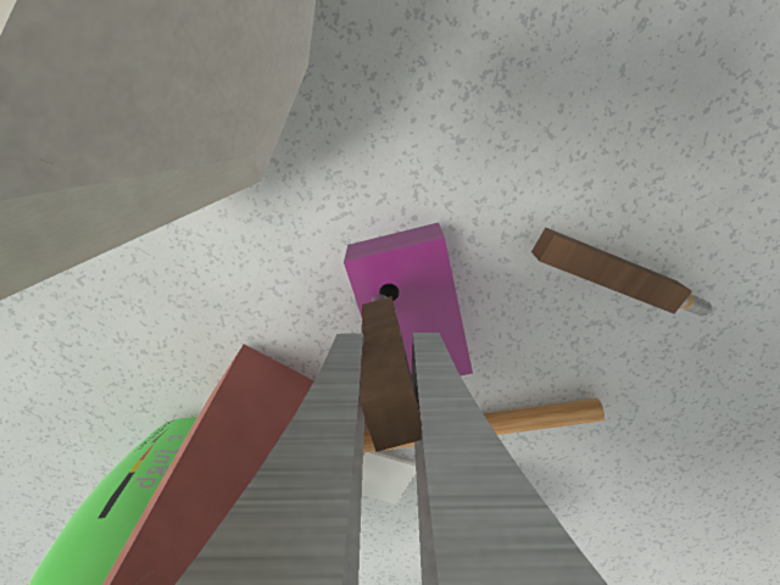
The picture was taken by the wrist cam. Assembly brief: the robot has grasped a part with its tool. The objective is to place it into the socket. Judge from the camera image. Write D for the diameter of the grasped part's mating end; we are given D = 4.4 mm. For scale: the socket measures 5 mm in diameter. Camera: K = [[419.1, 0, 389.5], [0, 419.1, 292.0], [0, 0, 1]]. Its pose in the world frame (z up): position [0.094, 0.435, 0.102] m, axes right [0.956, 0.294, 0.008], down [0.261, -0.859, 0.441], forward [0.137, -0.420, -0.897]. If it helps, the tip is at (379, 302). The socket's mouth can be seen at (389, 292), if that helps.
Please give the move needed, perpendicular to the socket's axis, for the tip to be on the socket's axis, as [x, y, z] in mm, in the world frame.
[1.5, 2.9, 0.0]
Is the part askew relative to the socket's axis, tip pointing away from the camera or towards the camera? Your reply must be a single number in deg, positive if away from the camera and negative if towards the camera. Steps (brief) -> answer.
If it were straight, the part would be seen about 28° from end-on
It's seen about 17° from end-on
Its back end leans 28 - 17 = 11° towards the camera, so its tip points away from the camera
Final answer: +11
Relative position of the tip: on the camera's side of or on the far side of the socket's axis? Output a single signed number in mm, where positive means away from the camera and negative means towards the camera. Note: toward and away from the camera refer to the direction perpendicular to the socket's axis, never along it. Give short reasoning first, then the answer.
Tip at (379, 302), socket at (389, 292)
Gap along the axis ≈ 0.5 mm
Pushed straight in, it lands at (379, 301)
Its miss has a component of 8.6 px away from the camera
Scale that way ≈ 3.73 px/mm
Offset = 8.6 / 3.73 = 2.3 mm
Final answer: +2.3
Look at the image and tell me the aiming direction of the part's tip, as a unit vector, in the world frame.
[0.01, -0.19, -0.98]
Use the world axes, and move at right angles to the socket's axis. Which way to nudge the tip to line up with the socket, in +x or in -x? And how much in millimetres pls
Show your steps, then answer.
Move right ≈ 2.3 mm, along [0.96, 0.28, 0.00]
Move away from the camera ≈ -2.3 mm, along [0.28, -0.96, 0.00]
x: 2.3 × 0.96 + -2.3 × 0.28 = 1.6 mm
Final answer: +x, 1.6 mm
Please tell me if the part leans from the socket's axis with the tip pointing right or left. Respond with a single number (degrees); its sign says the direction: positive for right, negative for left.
-3
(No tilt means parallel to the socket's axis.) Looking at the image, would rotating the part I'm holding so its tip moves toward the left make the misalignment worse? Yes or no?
Yes
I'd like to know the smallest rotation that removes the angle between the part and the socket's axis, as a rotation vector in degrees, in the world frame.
[11, 0, 0]
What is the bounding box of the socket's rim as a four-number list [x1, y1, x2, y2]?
[378, 283, 399, 301]
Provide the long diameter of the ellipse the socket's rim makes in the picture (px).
21 px
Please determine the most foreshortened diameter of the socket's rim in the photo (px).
18 px
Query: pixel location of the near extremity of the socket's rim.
(389, 283)
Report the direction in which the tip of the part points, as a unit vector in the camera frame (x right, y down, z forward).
[-0.06, -0.27, 0.96]
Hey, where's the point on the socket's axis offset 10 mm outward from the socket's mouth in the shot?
(389, 313)
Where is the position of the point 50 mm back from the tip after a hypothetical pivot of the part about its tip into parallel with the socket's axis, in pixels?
(374, 476)
